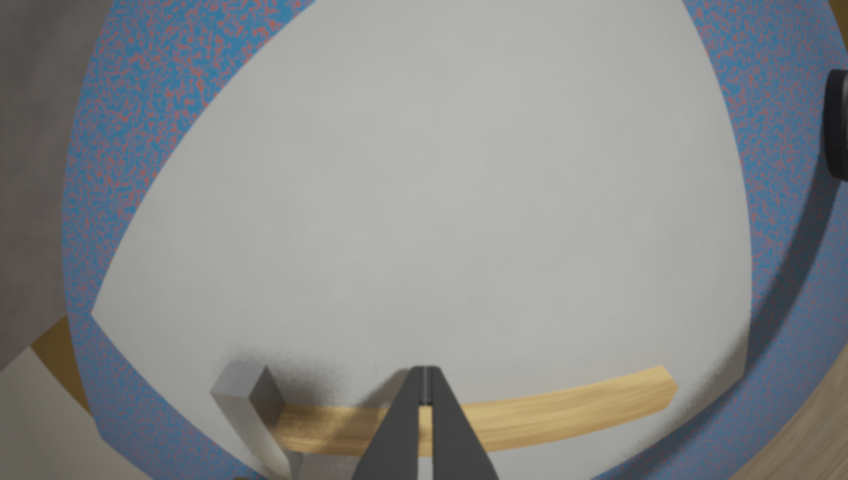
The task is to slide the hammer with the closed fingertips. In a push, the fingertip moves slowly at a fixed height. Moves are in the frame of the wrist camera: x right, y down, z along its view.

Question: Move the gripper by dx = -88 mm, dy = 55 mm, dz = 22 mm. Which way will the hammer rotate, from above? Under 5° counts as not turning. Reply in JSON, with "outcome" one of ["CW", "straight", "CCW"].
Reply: {"outcome": "straight"}
